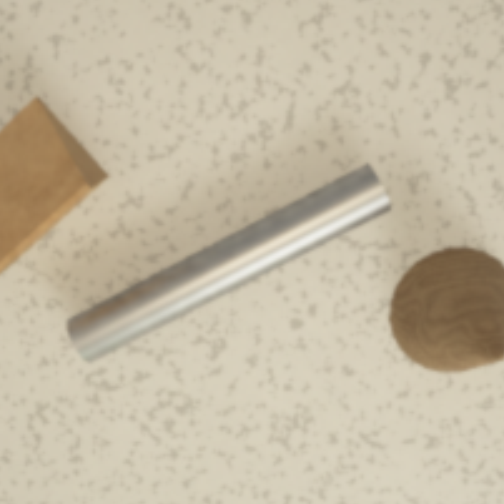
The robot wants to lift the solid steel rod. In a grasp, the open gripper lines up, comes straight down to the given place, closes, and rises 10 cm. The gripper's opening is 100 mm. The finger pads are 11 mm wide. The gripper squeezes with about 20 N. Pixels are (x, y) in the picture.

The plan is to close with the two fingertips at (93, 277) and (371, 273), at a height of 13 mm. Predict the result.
It slips out of the fingers as they lift.
